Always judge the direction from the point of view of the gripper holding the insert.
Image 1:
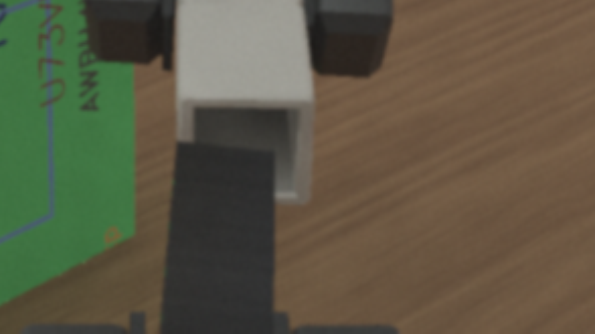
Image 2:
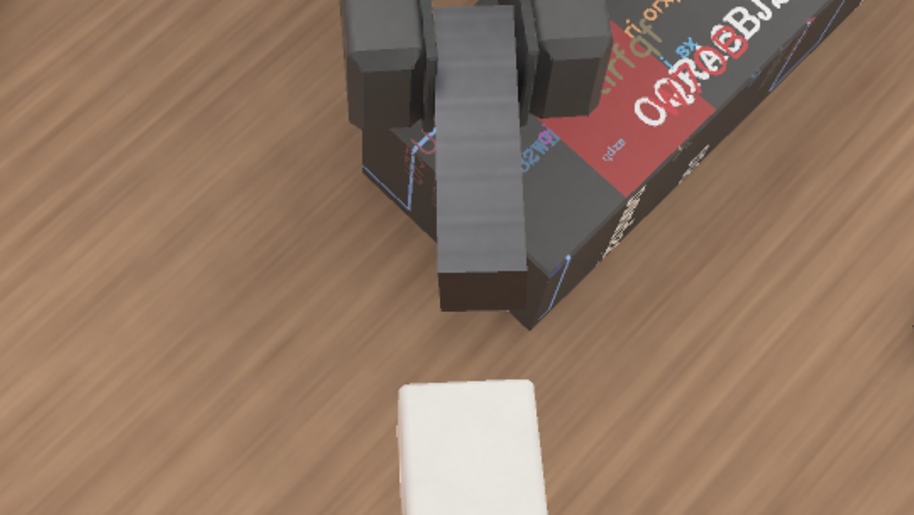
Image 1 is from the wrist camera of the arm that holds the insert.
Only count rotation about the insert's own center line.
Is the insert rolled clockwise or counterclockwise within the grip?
clockwise

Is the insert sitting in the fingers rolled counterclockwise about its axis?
no
